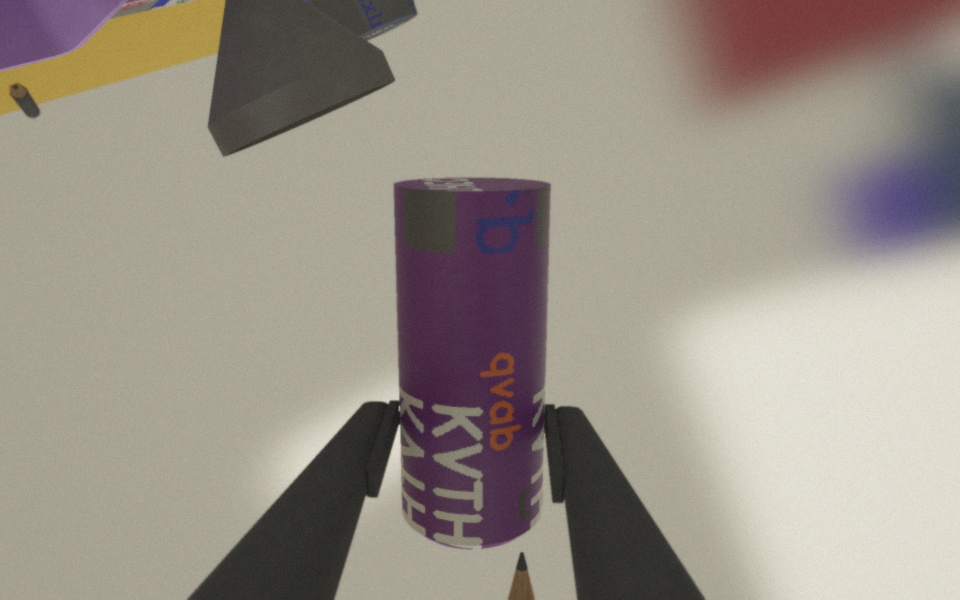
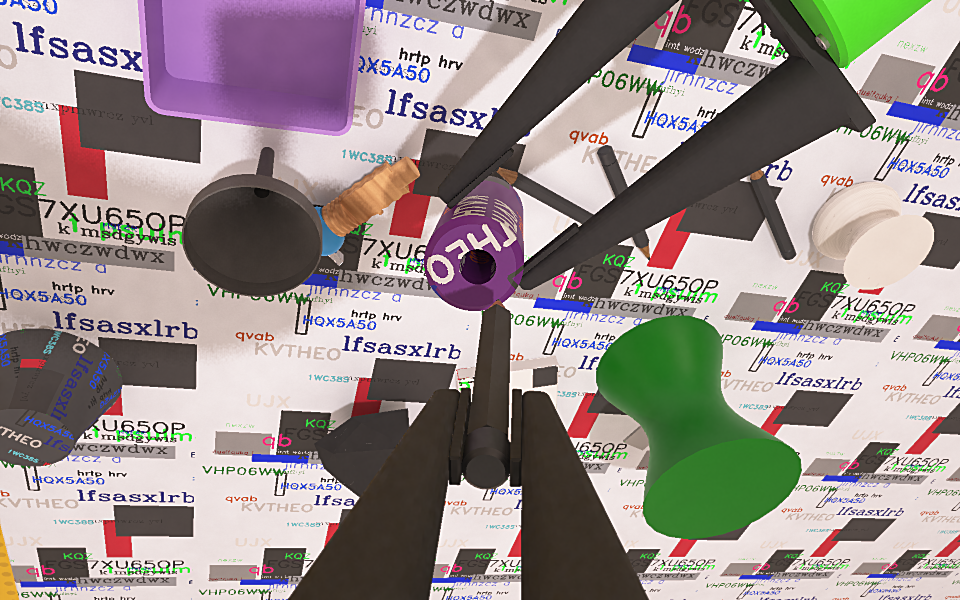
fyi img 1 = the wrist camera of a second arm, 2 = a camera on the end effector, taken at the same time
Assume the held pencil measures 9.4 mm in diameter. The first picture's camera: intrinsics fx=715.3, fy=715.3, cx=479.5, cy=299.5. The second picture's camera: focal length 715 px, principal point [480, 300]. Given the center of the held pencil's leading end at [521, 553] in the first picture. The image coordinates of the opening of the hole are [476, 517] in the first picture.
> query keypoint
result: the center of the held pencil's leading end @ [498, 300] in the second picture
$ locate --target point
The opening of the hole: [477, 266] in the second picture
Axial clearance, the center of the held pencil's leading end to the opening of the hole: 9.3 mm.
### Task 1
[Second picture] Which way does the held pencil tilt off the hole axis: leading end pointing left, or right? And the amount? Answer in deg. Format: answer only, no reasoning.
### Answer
0 degrees
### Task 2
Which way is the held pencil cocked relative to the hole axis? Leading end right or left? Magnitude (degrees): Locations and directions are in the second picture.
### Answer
0 degrees
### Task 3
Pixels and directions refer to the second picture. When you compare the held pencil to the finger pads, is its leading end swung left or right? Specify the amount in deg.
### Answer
0 degrees
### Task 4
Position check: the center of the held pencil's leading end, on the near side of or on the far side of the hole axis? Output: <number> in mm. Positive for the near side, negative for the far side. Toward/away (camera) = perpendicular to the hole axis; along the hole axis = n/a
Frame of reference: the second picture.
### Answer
-7.1
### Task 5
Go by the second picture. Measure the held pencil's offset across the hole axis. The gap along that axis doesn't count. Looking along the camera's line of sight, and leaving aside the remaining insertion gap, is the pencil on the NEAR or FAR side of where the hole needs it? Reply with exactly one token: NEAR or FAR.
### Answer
FAR
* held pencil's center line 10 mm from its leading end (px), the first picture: [521, 589]
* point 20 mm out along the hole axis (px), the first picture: [476, 591]
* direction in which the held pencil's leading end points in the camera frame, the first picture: [-0.01, -0.97, -0.24]
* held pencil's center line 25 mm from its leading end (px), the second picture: [496, 330]
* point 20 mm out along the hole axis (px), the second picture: [473, 286]
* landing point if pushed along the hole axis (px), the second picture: [499, 291]
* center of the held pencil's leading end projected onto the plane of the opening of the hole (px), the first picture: [522, 518]
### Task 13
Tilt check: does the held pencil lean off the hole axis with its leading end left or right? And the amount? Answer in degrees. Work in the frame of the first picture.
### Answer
left, 1 degree
